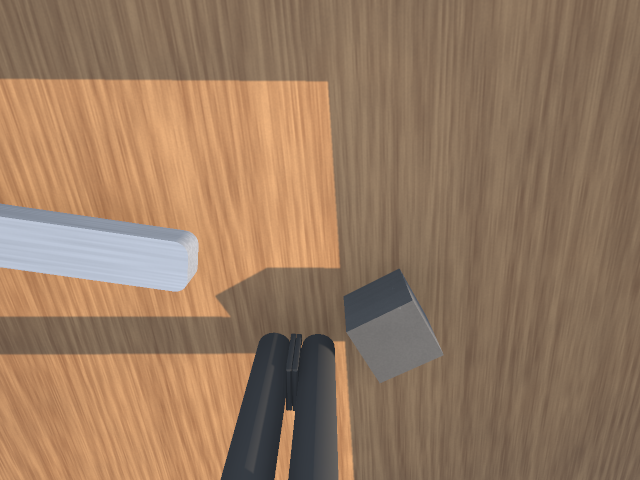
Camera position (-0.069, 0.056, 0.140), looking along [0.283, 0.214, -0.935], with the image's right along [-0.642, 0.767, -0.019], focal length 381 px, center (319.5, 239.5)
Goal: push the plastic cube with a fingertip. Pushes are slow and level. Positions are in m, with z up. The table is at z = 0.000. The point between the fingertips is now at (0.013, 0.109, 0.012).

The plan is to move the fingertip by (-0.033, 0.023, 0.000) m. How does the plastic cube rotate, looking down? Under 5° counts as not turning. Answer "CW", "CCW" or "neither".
CCW

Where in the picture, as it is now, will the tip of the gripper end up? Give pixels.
(394, 331)
